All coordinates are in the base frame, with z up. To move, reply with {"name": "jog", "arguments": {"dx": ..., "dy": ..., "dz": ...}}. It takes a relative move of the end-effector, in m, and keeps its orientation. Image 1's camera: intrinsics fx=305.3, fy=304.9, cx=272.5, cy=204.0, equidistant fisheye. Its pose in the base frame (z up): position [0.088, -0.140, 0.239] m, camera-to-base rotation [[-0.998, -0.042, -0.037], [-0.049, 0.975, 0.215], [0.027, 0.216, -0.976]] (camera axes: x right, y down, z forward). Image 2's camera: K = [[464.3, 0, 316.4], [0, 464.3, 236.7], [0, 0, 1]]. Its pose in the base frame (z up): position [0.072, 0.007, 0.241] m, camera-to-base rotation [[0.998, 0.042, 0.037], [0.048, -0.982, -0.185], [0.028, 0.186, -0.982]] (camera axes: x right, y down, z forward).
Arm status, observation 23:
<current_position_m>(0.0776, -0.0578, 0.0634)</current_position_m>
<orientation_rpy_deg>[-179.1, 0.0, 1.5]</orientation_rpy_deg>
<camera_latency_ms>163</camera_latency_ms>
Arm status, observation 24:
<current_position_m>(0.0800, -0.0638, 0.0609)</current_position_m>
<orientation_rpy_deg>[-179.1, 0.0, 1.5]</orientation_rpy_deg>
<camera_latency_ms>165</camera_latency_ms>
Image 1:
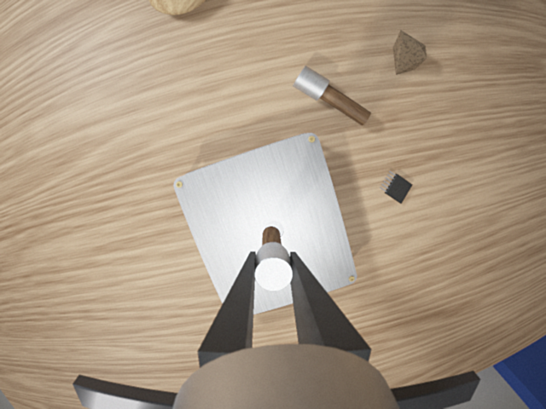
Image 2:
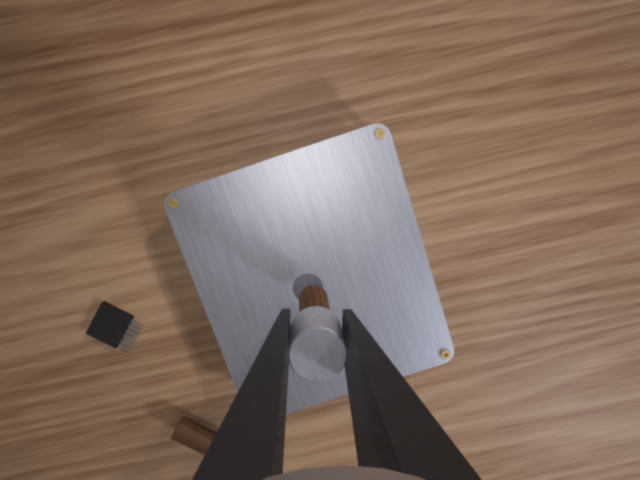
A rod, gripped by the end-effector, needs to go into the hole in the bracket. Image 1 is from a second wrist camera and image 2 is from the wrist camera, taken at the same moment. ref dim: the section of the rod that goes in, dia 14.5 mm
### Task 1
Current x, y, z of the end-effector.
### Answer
(0.0800, -0.0638, 0.0609)
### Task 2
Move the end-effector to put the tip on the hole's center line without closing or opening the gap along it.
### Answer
{"name": "jog", "arguments": {"dx": -0.0027, "dy": 0.0009, "dz": 0.0000}}
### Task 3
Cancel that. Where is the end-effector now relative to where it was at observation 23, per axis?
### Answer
(0.0024, -0.0060, -0.0025)
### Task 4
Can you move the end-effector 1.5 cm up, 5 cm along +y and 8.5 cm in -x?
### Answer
{"name": "jog", "arguments": {"dx": -0.0850, "dy": 0.0500, "dz": 0.0150}}
